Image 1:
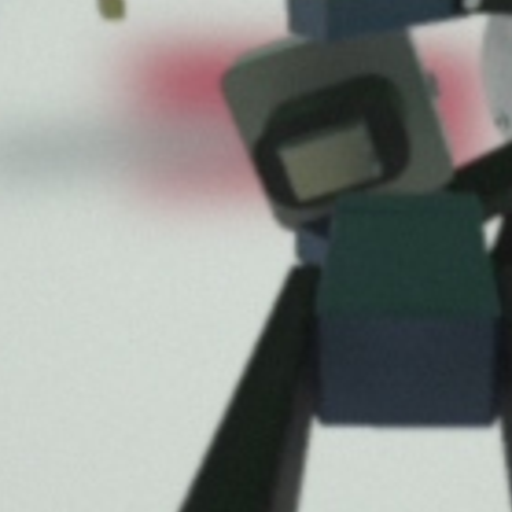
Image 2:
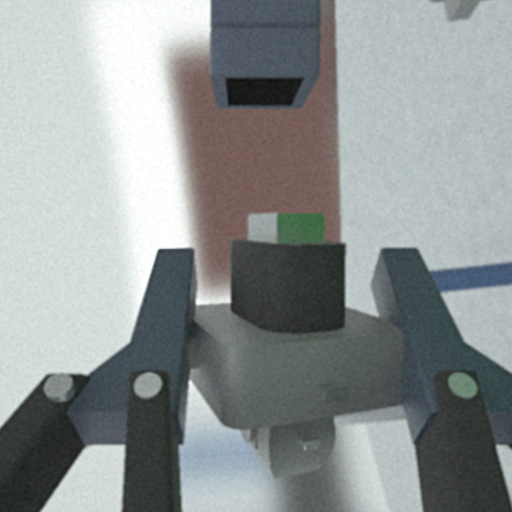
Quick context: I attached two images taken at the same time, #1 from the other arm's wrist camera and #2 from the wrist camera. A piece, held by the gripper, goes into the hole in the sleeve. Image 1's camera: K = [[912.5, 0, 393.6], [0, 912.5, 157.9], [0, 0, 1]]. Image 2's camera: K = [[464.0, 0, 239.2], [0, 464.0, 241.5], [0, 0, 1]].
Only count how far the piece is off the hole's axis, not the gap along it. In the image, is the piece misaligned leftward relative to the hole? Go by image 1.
Yes
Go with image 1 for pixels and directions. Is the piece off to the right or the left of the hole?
It's off to the left.
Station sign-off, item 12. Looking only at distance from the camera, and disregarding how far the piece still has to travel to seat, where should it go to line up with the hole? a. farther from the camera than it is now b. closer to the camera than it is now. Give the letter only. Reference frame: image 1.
a
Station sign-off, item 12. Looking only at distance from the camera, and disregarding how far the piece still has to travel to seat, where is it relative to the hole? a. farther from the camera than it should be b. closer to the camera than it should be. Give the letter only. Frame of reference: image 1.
b
